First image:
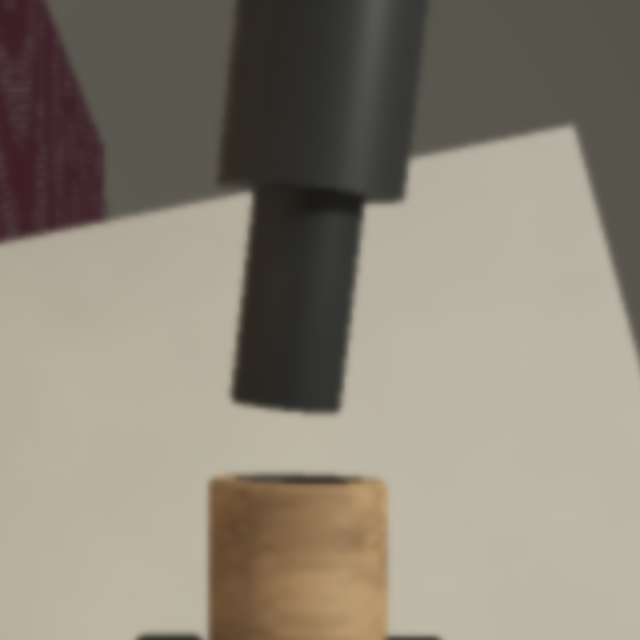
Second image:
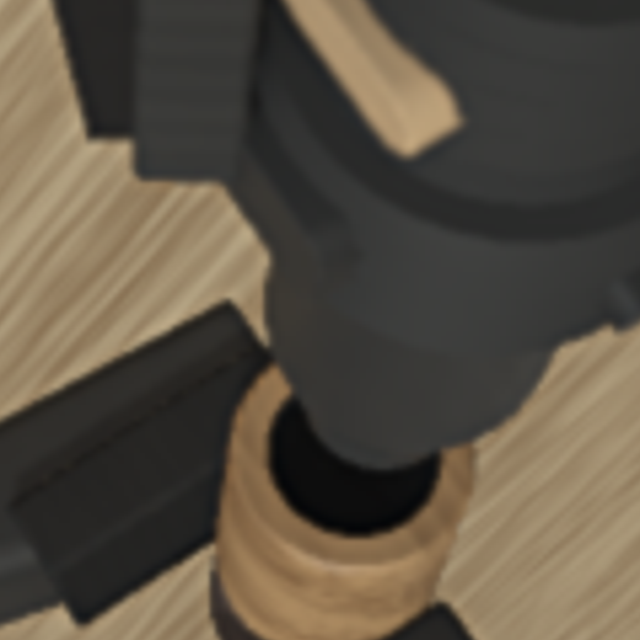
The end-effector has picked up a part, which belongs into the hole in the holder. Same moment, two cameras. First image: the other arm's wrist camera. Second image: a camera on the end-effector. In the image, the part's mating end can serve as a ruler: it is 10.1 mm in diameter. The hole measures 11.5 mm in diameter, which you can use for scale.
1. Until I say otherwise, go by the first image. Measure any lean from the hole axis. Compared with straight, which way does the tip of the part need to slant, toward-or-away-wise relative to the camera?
Toward the camera
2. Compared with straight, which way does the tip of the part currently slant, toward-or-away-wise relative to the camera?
Away from the camera
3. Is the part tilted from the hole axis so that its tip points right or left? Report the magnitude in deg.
5.8° left
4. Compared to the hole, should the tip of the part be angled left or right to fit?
Right.
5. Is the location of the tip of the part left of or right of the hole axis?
Left
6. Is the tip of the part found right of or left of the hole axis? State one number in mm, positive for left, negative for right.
1
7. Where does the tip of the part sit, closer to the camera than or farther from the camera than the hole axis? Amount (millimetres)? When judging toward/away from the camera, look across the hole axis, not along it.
2 mm farther
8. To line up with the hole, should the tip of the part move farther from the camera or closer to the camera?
Closer
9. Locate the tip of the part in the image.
(284, 407)
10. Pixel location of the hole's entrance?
(297, 478)
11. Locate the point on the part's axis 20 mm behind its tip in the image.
(309, 187)
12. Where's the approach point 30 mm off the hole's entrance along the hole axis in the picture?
(301, 145)
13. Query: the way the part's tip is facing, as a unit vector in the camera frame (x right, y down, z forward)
[-0.10, 0.99, 0.09]
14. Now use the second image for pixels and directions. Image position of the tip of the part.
(380, 392)
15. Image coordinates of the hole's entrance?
(353, 453)
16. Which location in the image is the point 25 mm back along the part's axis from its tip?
(419, 282)
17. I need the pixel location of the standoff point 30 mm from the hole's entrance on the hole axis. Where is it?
(400, 274)
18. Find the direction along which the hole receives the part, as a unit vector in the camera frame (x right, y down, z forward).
[0.01, 0.50, 0.87]
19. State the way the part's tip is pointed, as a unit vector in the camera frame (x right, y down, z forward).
[0.02, 0.40, 0.92]
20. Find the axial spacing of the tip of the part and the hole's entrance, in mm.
6
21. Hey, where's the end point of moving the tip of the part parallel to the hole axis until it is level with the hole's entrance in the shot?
(371, 427)
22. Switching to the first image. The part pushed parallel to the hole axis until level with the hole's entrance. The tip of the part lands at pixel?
(283, 477)
